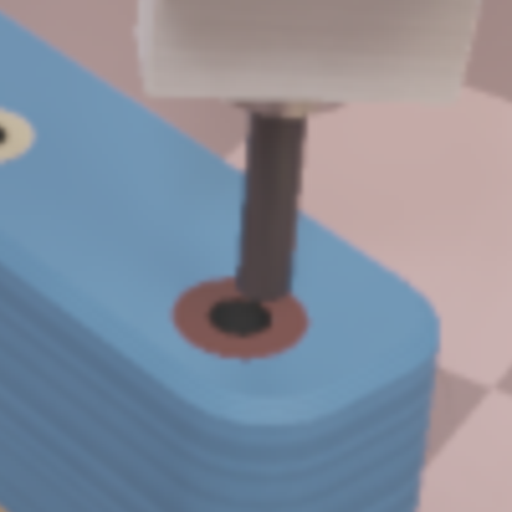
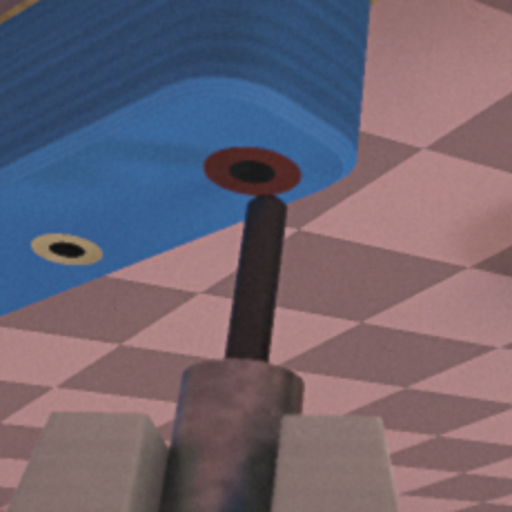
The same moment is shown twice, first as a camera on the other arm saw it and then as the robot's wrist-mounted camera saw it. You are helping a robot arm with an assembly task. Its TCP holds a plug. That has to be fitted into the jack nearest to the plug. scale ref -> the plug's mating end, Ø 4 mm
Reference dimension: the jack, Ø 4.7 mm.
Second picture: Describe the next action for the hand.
Shift the plug 1.9 mm to the left and 1.6 mm away from the viewer. Then guide it straight in.

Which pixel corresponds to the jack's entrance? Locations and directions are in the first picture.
(240, 317)

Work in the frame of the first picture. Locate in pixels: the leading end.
(263, 291)

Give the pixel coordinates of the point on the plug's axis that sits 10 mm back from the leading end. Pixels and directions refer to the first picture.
(273, 173)

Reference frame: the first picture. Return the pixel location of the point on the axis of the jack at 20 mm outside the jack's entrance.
(259, 80)

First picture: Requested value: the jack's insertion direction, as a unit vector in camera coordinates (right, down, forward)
[-0.07, 0.82, 0.57]

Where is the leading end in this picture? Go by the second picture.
(268, 201)

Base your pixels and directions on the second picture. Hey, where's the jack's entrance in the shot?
(252, 171)

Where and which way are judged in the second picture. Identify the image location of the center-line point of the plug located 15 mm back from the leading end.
(247, 349)

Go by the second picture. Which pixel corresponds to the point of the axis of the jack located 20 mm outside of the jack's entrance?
(224, 365)

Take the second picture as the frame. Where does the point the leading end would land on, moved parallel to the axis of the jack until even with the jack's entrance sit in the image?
(272, 166)

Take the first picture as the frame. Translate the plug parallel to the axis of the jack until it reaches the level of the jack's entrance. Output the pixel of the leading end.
(259, 336)

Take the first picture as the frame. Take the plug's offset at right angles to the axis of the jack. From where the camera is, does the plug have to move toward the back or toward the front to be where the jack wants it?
back

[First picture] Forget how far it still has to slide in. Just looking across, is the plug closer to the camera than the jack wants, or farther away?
closer
